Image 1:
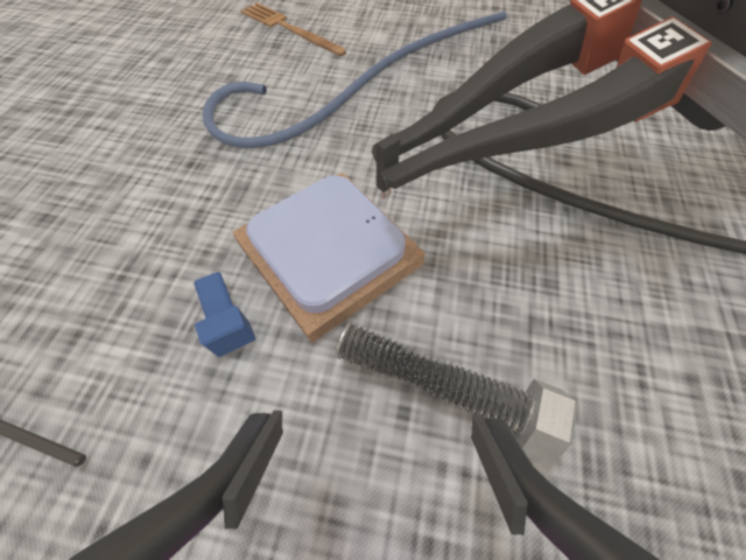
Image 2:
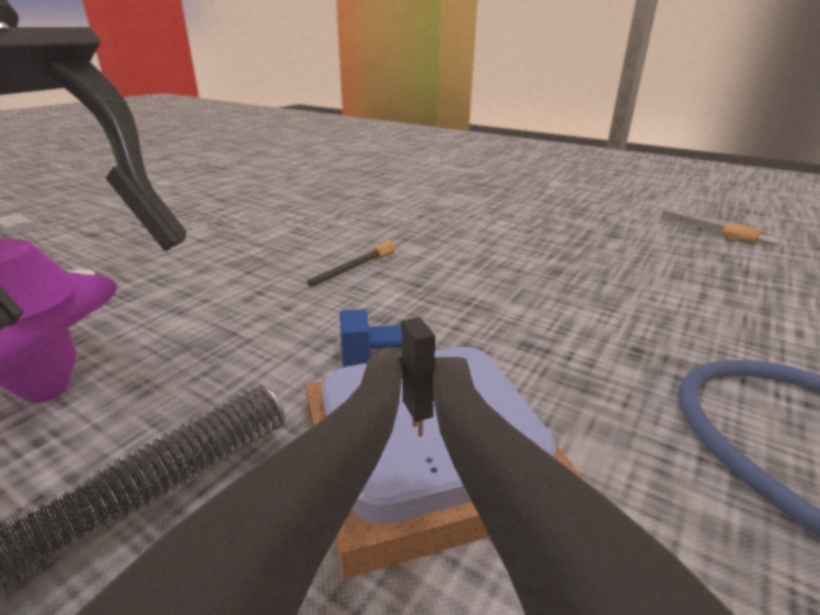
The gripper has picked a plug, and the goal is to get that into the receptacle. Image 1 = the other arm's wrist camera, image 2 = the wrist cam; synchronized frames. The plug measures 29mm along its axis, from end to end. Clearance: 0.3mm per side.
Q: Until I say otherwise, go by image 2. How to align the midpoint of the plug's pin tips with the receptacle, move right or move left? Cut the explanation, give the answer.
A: Right
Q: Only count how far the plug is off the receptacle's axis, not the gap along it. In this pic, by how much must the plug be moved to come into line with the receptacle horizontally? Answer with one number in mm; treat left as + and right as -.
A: -4 mm
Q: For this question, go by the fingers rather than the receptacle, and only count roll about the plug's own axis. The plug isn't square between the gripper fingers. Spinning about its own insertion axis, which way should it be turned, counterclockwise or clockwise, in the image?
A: clockwise
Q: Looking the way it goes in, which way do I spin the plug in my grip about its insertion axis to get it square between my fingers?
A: Clockwise
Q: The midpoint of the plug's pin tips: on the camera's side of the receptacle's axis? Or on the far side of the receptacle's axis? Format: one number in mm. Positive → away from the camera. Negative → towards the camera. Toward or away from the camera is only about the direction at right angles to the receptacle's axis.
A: -6
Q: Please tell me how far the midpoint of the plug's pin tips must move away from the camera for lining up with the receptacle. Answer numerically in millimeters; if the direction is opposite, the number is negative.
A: +6
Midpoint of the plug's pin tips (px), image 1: (386, 195)
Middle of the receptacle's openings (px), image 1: (370, 219)
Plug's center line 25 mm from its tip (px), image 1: (388, 148)
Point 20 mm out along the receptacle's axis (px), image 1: (369, 189)
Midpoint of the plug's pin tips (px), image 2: (417, 429)
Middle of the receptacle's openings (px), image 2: (431, 464)
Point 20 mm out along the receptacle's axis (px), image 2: (434, 406)
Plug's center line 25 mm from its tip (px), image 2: (417, 341)
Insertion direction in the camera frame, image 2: [-0.01, 0.87, 0.50]
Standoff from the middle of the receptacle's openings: 18 mm
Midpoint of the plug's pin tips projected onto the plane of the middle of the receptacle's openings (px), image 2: (416, 482)
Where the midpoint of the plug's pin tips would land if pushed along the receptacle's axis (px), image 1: (385, 222)
